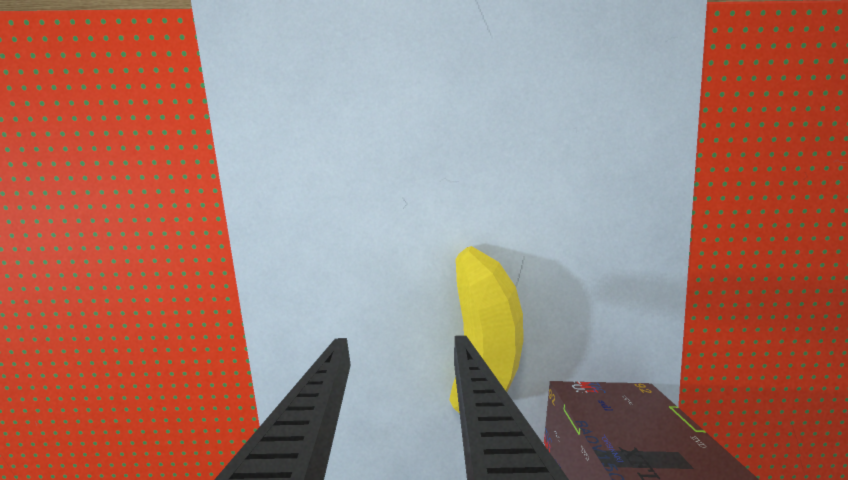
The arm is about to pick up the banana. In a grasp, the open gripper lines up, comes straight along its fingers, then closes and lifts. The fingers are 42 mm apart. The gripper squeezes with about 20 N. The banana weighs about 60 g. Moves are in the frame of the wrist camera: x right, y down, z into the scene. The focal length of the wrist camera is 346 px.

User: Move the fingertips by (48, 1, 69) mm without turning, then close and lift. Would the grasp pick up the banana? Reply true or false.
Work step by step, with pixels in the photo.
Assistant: Open fingertips: (454, 316) and (524, 315)
Their height above the table: 9 mm
Way in: clear.
The fingers overlap it by 24 mm from their tips.
Width at the pads: 35 mm
Once gripped, the pads press on it about 5° from head-on.
Weight: about 60 g
Center of mass: (486, 339)
The pads can hold that.
Answer: true

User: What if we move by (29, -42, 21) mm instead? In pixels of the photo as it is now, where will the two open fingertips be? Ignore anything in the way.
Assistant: (422, 245) and (513, 243)

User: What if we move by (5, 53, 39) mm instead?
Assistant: (375, 431) and (456, 429)

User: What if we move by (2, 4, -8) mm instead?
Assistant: (350, 369) and (462, 366)

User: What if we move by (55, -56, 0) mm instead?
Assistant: (487, 211) and (593, 209)

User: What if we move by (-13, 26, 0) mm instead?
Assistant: (317, 417) and (422, 415)

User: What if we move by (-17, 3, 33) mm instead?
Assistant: (329, 336) and (414, 334)

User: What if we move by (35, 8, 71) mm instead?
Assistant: (432, 326) and (501, 325)

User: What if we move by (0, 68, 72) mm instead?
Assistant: (374, 424) and (443, 423)
